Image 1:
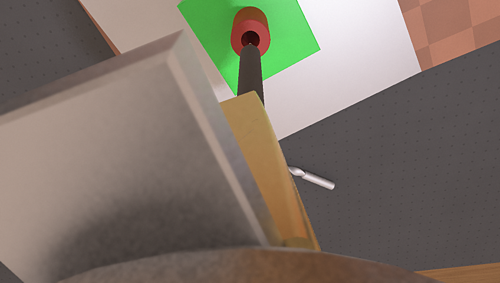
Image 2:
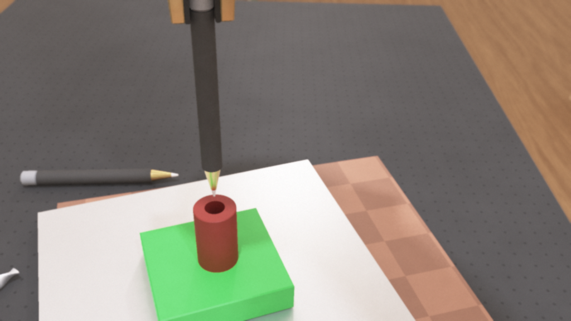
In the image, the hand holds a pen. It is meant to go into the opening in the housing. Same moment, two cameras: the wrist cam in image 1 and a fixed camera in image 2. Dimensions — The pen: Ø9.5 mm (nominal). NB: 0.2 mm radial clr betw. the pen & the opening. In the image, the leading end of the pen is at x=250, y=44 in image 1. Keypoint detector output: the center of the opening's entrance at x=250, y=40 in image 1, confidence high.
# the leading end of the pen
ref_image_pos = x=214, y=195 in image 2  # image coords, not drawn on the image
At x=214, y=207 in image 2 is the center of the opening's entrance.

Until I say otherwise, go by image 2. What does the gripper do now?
It's lined up and straight, so slide it straight in.
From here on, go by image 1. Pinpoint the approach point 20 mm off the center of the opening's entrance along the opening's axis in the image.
x=250, y=51
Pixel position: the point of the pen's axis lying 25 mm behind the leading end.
x=250, y=59
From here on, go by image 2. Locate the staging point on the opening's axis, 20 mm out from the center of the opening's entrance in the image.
x=212, y=174
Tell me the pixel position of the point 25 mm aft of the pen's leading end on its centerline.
x=211, y=153
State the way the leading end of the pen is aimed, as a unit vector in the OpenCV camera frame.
[-0.02, 0.81, 0.58]
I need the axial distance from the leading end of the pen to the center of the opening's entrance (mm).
7.2
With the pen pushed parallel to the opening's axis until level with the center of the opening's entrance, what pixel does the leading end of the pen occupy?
x=214, y=207
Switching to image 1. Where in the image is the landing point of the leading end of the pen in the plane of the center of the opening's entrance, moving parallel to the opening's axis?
x=250, y=40
